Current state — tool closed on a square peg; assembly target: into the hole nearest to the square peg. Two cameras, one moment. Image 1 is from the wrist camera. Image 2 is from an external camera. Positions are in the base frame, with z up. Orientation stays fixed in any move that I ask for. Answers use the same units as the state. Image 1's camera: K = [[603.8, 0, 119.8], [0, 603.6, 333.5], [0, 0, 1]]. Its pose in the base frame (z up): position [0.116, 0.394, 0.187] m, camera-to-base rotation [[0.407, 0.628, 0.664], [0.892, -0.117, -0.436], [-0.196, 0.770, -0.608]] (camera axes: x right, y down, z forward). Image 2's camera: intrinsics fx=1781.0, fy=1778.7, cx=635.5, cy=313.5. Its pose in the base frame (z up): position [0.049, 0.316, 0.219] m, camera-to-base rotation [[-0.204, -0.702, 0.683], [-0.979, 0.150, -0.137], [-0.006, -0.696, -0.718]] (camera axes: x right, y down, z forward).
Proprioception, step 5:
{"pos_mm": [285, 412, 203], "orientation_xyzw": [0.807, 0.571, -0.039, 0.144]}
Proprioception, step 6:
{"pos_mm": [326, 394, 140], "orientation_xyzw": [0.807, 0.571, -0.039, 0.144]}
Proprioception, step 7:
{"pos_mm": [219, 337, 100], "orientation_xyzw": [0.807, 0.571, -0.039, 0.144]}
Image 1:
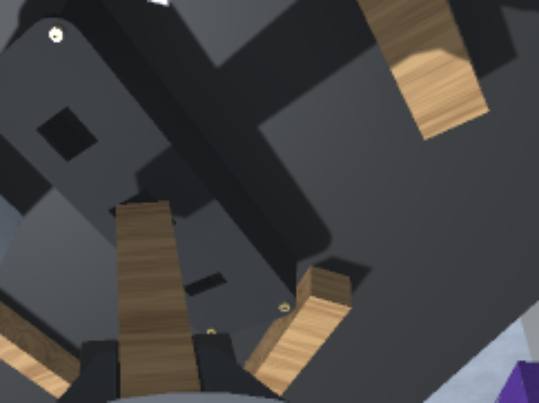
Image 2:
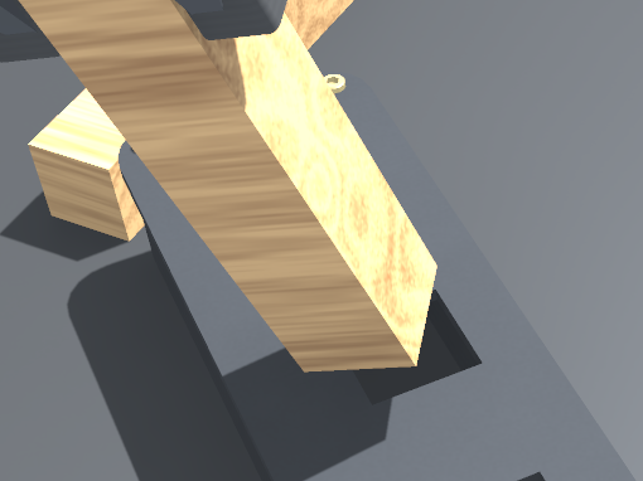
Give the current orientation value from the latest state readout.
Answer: [0.807, 0.571, -0.039, 0.144]
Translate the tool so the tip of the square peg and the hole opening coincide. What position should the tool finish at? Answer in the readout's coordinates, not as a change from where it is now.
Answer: [223, 333, 89]
